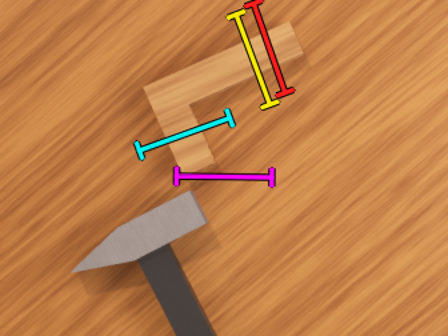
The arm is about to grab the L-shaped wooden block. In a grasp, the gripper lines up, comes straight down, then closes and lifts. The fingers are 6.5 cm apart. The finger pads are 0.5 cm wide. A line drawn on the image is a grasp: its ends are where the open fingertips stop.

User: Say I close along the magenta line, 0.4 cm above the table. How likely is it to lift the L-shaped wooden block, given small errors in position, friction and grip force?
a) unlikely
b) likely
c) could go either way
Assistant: a
